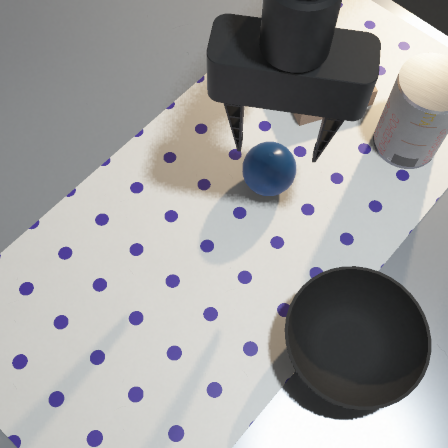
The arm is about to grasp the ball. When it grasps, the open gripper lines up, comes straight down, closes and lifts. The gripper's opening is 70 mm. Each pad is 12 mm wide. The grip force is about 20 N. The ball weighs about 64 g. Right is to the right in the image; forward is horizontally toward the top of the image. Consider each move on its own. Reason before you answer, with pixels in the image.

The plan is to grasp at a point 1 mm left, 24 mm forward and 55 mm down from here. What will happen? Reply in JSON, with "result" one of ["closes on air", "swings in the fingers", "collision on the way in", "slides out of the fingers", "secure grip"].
Open fingertips: (238, 155) and (302, 164)
Their height above the table: 34 mm
Way in: clear.
The fingers overlap it by 25 mm from their tips.
Width at the pads: 56 mm
Once gripped, the pads press on it about 15° from head-on.
Weight: about 64 g
Center of mass: (269, 168), 8 mm horizontally from the middle of where it's gripped
The pads can hold that.
Answer: {"result": "secure grip"}

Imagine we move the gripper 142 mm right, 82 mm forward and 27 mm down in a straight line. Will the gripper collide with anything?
Path of the gripper's tip: (276, 151) to (402, 101)
Height above the table: 89 mm to 62 mm
After 100 mm, a finger hits the can at (409, 99).
Answer: Yes.

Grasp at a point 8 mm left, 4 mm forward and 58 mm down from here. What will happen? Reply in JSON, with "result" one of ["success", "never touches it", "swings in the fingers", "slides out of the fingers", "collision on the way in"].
Open fingertips: (232, 172) and (296, 182)
Their height above the table: 31 mm
Way in: clear.
The fingers overlap it by 27 mm from their tips.
Width at the pads: 56 mm
Once gripped, the pads press on it about 10° from head-on.
Weight: about 64 g
Center of mass: (269, 168), 13 mm horizontally from the middle of where it's gripped
The pads can hold that.
Answer: {"result": "success"}

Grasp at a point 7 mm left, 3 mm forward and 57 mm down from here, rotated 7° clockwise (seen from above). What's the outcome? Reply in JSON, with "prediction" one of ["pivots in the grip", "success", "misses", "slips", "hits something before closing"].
Open fingertips: (234, 170) and (297, 186)
Their height above the table: 32 mm
Way in: clear.
The fingers overlap it by 26 mm from their tips.
Width at the pads: 55 mm
Once gripped, the pads press on it about 20° from head-on.
Weight: about 64 g
Center of mass: (269, 168), 14 mm horizontally from the middle of where it's gripped
The pads can hold that.
Answer: {"prediction": "success"}

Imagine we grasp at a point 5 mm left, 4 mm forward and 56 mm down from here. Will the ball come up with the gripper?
Open fingertips: (235, 172) and (300, 182)
Their height above the table: 33 mm
Way in: clear.
The fingers overlap it by 25 mm from their tips.
Width at the pads: 55 mm
Once gripped, the pads press on it about 15° from head-on.
Weight: about 64 g
Center of mass: (269, 168), 13 mm horizontally from the middle of where it's gripped
The pads can hold that.
Answer: Yes.
